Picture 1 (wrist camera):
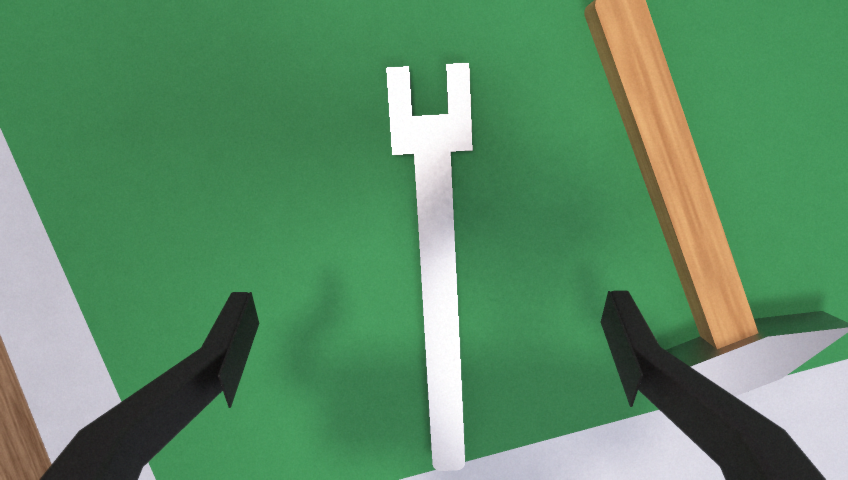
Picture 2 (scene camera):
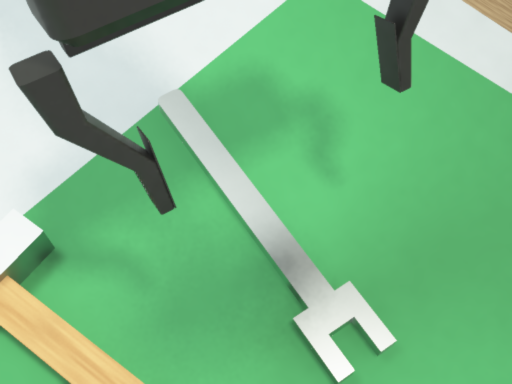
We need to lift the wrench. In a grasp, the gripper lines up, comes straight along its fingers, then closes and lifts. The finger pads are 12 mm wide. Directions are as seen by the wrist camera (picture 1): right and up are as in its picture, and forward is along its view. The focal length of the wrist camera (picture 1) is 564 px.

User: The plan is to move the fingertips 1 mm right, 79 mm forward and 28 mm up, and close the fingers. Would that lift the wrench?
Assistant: Yes.
